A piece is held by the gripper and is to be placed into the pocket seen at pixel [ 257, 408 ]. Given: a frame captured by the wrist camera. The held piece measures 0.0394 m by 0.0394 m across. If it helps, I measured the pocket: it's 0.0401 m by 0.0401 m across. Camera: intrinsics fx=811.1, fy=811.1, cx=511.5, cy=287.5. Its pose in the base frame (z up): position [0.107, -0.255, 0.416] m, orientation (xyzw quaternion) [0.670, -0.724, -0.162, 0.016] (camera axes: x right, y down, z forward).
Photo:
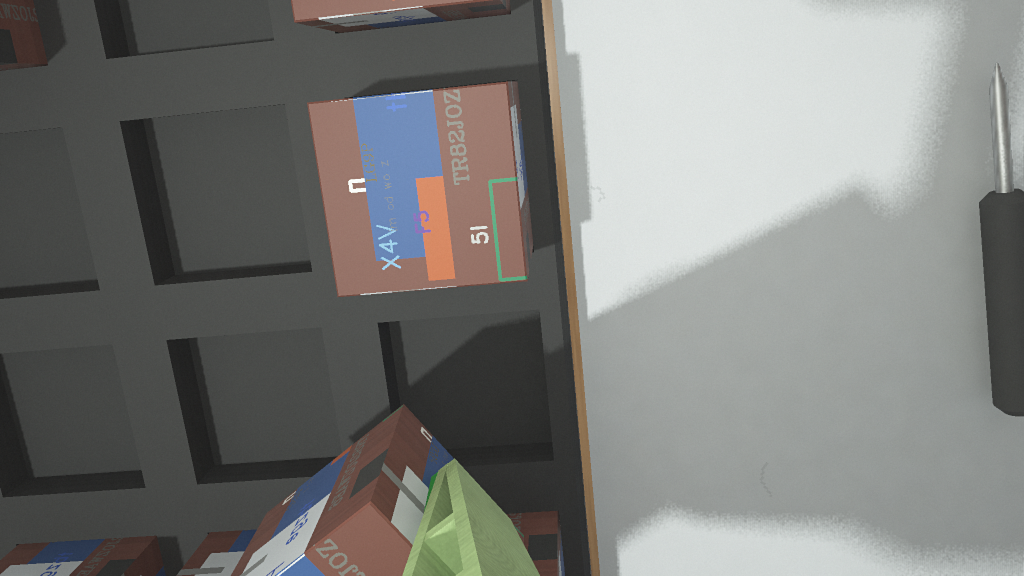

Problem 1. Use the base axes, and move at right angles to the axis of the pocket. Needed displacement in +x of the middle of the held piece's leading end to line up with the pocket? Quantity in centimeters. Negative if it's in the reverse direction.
1.6

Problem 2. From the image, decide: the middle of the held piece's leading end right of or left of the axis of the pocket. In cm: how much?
4.2 cm right

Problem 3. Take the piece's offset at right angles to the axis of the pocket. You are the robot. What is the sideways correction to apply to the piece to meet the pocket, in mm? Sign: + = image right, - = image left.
-42 mm

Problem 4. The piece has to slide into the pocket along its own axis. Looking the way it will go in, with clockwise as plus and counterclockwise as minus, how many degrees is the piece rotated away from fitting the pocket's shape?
-34°

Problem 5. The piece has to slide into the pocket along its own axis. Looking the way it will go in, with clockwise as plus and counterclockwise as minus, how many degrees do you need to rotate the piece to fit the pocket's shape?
+34°

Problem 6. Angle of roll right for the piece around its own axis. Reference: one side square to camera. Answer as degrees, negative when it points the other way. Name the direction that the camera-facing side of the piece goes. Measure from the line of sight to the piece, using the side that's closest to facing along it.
35

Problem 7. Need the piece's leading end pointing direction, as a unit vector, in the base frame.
[0.00, 0.20, -0.98]

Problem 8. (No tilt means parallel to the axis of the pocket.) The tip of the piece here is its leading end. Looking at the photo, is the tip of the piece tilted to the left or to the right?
To the left.

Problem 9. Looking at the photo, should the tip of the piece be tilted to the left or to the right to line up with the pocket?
To the right.

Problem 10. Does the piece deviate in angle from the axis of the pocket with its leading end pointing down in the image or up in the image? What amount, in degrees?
0 degrees

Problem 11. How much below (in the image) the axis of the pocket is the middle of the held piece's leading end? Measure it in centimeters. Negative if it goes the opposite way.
1.2

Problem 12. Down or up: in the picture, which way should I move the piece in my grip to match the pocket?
up
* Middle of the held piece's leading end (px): [395, 523]
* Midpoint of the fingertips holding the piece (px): [383, 564]
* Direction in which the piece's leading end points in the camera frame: [0.00, -0.24, 0.97]
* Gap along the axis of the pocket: 3.3 cm
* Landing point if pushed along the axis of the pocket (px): [421, 454]
